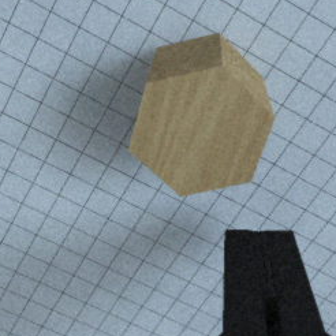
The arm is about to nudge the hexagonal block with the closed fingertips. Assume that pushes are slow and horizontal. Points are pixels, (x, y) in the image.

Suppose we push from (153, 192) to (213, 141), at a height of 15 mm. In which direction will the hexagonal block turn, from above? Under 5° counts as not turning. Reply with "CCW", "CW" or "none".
CCW
